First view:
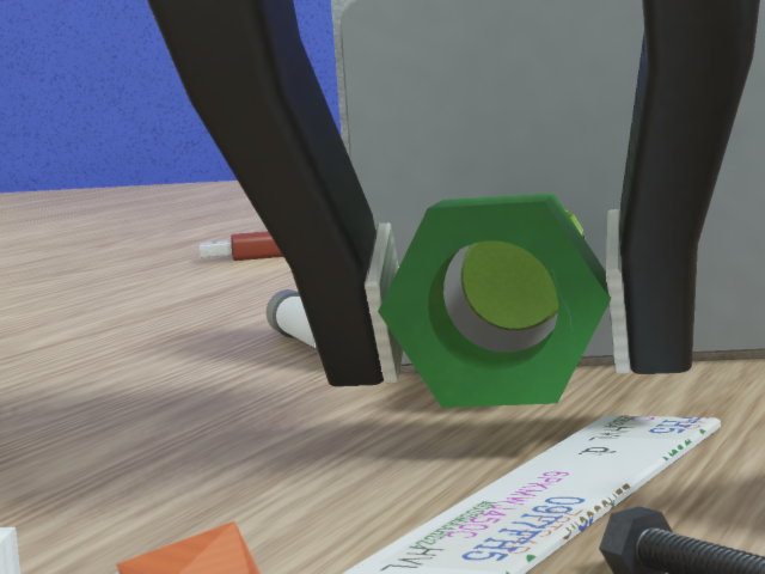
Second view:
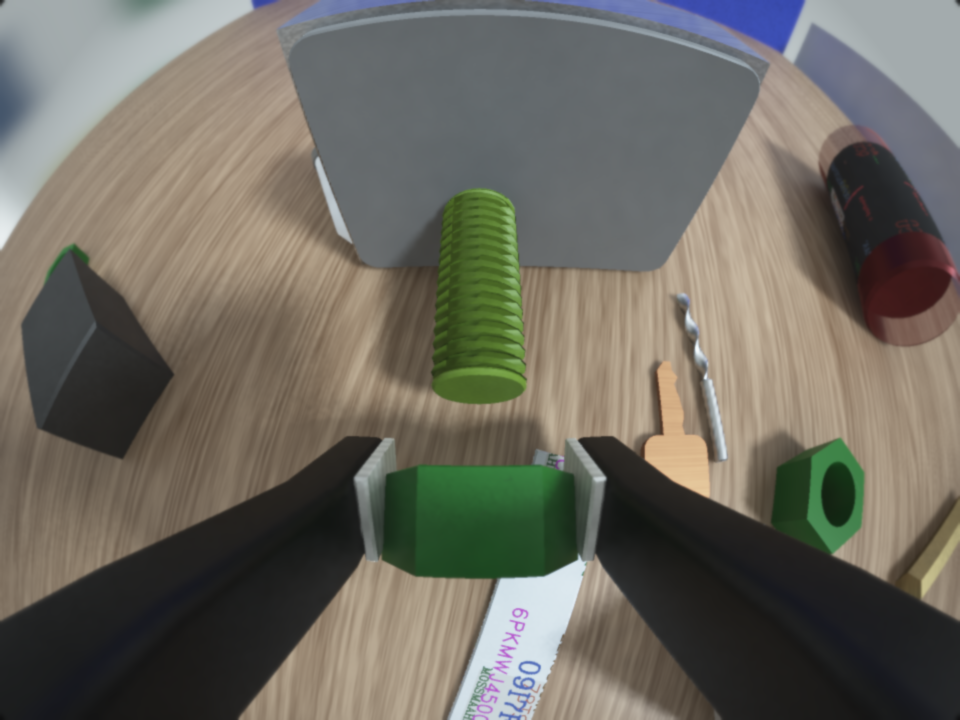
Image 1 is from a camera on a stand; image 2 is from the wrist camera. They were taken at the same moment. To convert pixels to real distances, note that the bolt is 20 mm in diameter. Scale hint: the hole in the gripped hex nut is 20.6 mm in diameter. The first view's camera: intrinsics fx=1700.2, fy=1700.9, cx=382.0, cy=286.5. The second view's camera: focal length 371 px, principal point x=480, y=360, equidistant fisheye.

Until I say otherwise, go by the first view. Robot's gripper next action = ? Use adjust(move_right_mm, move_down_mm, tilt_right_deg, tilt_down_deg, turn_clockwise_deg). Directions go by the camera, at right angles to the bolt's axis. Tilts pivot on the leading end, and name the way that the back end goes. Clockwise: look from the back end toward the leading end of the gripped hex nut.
adjust(-0.2, -0.2, 0, 0, 0)
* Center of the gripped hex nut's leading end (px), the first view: x=504, y=291
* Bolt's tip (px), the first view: x=514, y=277
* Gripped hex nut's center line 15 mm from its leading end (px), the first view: x=494, y=304
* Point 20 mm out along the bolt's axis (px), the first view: x=501, y=293
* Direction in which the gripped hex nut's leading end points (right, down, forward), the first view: [0.18, -0.13, 0.98]
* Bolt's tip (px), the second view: x=479, y=391
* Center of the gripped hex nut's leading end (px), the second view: x=480, y=476
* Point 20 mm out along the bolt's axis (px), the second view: x=479, y=491
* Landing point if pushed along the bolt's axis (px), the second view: x=480, y=391
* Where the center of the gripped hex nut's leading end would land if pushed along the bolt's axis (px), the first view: x=515, y=278
